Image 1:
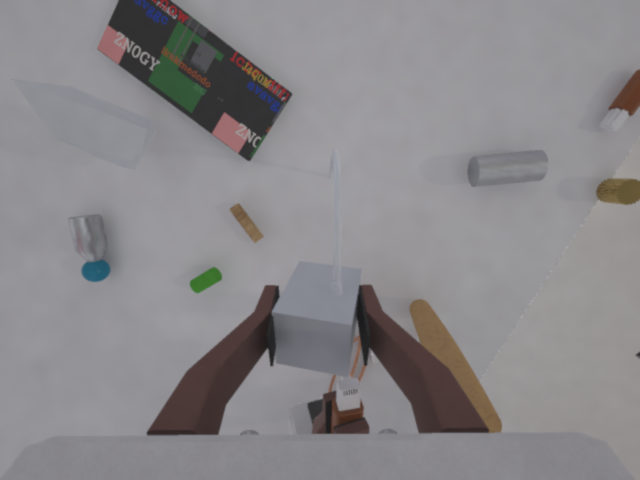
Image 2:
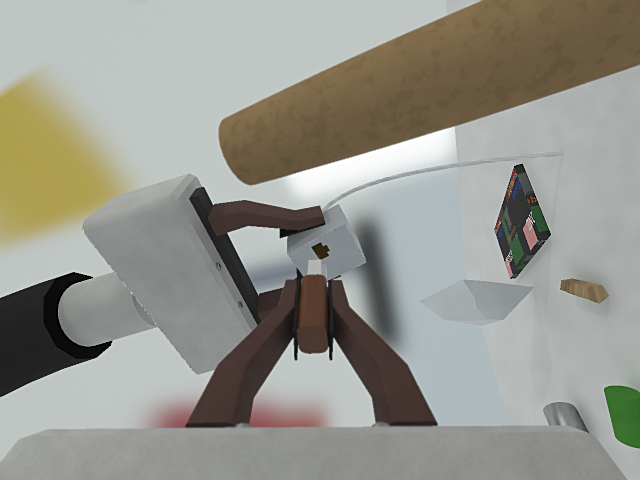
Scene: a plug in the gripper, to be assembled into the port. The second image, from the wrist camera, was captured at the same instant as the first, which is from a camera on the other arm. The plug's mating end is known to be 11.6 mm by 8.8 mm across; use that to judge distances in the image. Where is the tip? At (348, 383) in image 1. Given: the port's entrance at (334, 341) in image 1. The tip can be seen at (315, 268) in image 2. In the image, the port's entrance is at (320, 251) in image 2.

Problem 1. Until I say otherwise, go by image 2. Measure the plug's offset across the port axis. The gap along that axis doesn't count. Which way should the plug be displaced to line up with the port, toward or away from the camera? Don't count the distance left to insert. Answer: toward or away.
away

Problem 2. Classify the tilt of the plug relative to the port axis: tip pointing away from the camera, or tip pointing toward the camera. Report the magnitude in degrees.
Toward, 1°

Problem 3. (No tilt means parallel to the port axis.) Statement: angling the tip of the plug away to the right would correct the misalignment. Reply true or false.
false

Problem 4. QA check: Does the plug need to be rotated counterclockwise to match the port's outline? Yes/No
Yes

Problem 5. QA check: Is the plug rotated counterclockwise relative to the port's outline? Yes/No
No
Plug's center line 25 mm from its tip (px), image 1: (347, 417)
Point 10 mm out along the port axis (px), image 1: (333, 355)
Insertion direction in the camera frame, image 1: [0.01, -0.89, -0.46]
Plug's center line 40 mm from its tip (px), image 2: (313, 326)
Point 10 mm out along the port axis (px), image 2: (321, 260)
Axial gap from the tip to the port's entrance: 28.1 mm
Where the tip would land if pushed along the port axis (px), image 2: (312, 241)
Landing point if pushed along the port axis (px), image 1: (352, 345)
